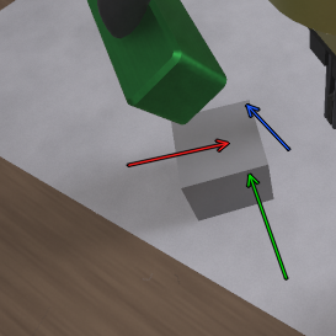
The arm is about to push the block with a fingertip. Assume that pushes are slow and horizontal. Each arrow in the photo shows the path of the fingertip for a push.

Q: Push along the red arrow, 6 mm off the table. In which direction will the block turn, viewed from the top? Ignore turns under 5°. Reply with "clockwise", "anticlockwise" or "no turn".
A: clockwise
